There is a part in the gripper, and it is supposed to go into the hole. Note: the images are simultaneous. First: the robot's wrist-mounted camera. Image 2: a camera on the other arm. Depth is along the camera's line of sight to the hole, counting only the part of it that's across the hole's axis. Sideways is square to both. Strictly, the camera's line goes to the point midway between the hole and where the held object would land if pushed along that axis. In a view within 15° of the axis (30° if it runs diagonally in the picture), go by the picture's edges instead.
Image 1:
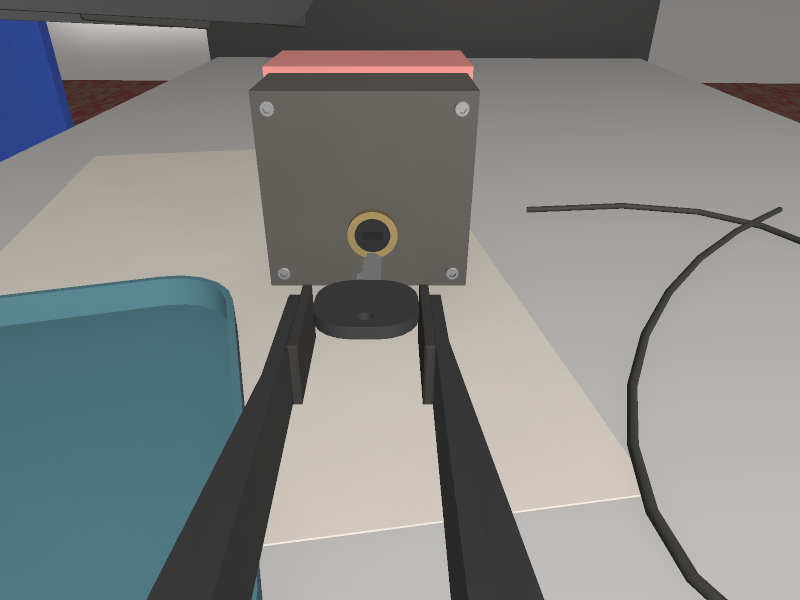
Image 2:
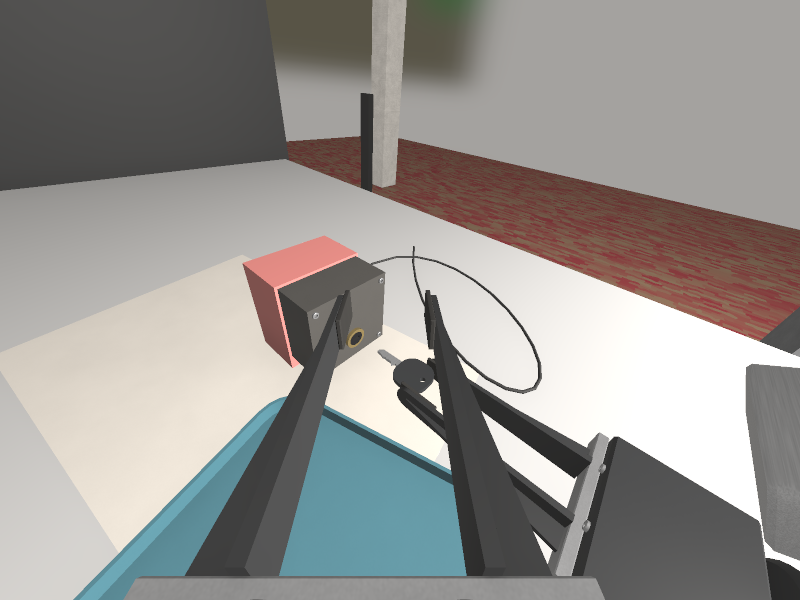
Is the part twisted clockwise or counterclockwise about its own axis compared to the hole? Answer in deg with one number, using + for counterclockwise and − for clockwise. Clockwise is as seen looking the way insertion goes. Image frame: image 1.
0
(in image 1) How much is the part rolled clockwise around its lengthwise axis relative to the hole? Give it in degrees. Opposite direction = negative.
0
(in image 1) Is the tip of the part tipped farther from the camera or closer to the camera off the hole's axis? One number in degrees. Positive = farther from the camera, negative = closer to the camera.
3
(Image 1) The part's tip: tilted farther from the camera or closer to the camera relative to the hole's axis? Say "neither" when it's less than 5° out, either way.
neither
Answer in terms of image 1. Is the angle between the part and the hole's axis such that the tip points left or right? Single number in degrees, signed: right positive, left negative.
0
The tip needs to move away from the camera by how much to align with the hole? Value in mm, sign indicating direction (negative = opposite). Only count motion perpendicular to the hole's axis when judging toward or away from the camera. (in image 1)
4.2
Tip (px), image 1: x=370, y=256
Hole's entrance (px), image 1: x=372, y=235
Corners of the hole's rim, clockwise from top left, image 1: x=362, y=231, x=382, y=231, x=382, y=239, x=362, y=239
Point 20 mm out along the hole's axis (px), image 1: x=370, y=260
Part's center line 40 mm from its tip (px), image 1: x=365, y=315
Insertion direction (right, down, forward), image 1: [0.00, -0.51, 0.86]
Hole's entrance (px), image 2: x=356, y=338
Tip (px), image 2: x=378, y=351
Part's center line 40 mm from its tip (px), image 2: x=418, y=378
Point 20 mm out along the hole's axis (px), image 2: x=373, y=351
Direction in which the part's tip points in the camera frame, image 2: [-0.75, -0.40, 0.53]
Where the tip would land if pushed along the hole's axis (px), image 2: x=356, y=334
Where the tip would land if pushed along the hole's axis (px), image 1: x=372, y=225
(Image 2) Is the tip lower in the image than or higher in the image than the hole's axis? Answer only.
Higher
